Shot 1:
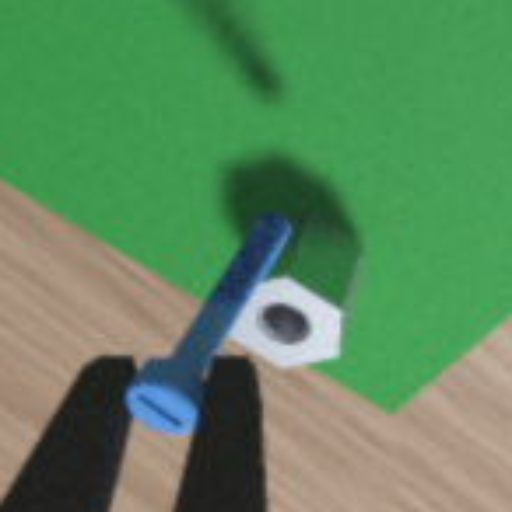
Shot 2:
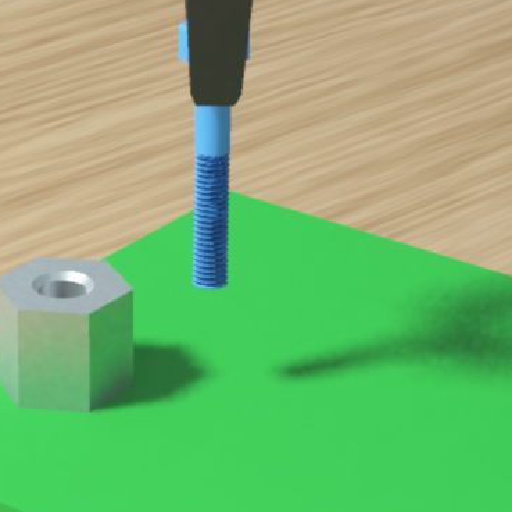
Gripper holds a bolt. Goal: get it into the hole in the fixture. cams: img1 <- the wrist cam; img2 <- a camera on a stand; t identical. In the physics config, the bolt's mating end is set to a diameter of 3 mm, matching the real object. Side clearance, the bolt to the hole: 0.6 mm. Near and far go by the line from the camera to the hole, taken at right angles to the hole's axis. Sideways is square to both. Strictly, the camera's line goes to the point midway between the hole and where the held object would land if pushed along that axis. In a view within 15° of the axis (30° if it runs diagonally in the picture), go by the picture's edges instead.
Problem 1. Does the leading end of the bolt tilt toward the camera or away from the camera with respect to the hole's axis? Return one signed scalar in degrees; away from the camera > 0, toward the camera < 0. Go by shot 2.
-8
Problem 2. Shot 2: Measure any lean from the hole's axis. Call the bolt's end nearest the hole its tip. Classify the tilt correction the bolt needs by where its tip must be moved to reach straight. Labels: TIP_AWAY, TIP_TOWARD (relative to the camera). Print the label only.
TIP_AWAY
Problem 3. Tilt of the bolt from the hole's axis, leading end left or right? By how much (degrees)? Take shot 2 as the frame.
0°
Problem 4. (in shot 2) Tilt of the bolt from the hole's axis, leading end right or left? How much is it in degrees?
0°
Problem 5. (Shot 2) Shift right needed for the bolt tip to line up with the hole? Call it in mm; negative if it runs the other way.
-12.2
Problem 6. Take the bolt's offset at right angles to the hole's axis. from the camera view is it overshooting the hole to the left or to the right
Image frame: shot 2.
to the right
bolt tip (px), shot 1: (274, 224)
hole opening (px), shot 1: (283, 323)
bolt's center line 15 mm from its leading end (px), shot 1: (198, 346)
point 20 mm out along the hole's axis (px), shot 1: (220, 499)
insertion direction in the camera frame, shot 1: [0.12, -0.62, 0.77]
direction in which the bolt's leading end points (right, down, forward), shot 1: [0.26, -0.60, 0.75]
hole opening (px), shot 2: (62, 284)
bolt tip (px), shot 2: (210, 284)
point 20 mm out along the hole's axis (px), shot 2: (60, 56)
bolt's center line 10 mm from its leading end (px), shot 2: (212, 166)
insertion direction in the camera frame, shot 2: [-0.01, 0.88, 0.47]
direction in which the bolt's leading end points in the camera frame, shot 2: [-0.01, 0.94, 0.34]
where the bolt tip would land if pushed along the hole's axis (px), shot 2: (210, 288)
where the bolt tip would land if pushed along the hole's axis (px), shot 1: (275, 221)
